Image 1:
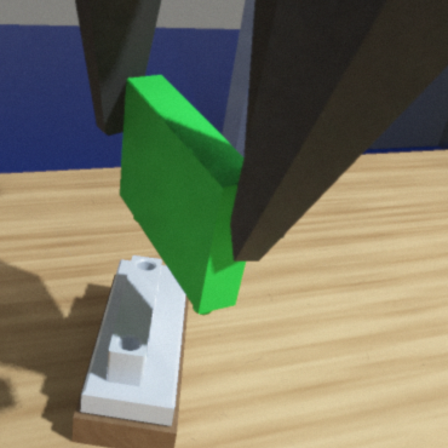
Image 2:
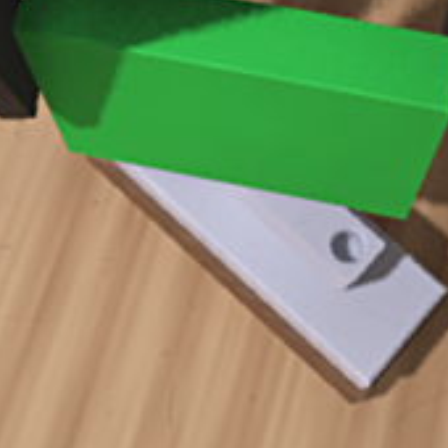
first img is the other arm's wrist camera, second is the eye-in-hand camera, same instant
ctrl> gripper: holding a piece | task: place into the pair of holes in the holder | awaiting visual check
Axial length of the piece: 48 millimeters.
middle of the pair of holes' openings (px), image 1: (138, 300)
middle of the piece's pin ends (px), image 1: (169, 261)
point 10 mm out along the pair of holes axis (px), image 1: (141, 274)
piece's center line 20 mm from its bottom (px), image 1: (176, 208)
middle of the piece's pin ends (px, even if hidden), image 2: (242, 170)
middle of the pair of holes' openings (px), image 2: (264, 169)
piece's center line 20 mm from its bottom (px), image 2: (239, 122)
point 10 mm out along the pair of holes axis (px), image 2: (270, 154)
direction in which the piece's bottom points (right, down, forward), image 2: [0.00, 0.41, 0.91]
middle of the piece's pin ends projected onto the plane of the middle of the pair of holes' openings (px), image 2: (234, 195)
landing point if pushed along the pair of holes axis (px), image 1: (163, 304)
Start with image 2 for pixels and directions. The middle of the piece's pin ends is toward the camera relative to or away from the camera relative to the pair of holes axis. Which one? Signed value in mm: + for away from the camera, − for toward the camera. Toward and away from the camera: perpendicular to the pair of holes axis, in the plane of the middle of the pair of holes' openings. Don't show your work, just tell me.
-7
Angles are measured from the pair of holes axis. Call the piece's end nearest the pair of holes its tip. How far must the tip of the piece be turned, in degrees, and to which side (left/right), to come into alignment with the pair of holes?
8 degrees, left
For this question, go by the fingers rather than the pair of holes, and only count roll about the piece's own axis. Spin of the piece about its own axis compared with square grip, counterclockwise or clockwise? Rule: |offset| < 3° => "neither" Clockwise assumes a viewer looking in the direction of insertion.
clockwise
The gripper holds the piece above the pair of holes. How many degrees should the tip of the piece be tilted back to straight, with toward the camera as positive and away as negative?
-4°
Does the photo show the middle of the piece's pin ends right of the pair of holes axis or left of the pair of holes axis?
left
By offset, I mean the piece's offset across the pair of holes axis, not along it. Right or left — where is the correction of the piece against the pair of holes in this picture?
Right
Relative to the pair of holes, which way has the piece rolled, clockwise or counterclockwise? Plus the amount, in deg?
29° counterclockwise
